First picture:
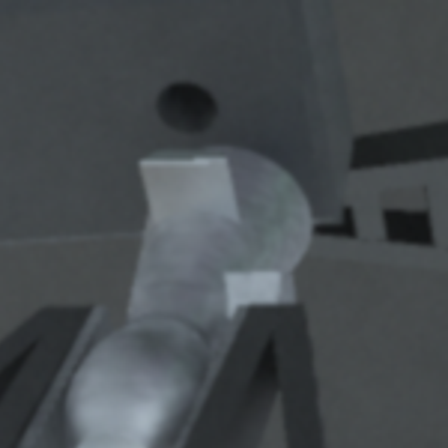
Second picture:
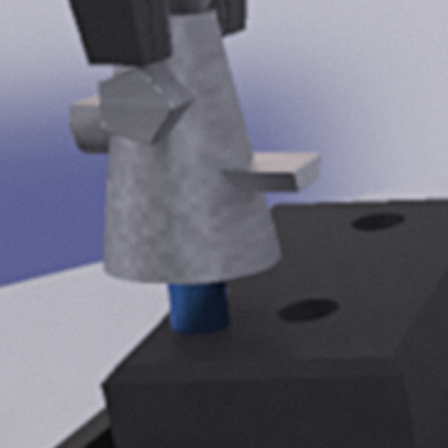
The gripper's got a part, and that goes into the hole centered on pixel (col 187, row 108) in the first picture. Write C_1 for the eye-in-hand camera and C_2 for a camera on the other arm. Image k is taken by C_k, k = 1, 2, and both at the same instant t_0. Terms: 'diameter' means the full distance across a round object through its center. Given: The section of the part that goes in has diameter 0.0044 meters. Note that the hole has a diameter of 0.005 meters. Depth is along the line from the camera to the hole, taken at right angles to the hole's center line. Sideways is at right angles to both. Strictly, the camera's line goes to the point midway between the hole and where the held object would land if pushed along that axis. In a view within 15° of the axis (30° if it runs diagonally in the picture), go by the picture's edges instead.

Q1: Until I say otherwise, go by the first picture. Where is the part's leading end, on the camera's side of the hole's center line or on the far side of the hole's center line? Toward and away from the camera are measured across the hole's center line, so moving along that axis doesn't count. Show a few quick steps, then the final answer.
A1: The first picture: tip at (247, 182), hole at (187, 108)
The second picture: tip at (201, 326), hole at (308, 310)
Let g be the gap along the axis, d the offset away from the first picture's camera, and s the offset to the right in the first picture
s ≈ 6.2 mm
In the first picture it looks 4.7 mm out along the axis: 0.53 g + 0.84 d - 0.03 s = 4.7
In the second picture it looks 0.1 mm out along the axis: 0.93 g + 0.25 d - 0.27 s = 0.1
Solving: g = 0.4 mm, d = 5.6 mm
=> Far side

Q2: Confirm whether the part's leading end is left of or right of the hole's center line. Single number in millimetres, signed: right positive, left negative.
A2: 6.2

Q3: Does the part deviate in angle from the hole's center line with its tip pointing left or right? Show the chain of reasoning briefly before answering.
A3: Tip at (247, 182)
30 mm back along its center line: (150, 388)
If it were straight, that would be at (201, 405)
The difference has a component of 53.4 px left
At about 14.14 px/mm, that's 53.4 / 14.14 = 3.8 mm
Its back end leans asin(3.8 / 30) = 7° that way, so its tip points right
=> Right
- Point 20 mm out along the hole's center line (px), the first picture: (150, 245)
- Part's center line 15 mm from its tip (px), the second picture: (180, 142)
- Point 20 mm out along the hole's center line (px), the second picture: (261, 73)
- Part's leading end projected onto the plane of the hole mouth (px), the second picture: (202, 331)
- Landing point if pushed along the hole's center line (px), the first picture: (248, 180)
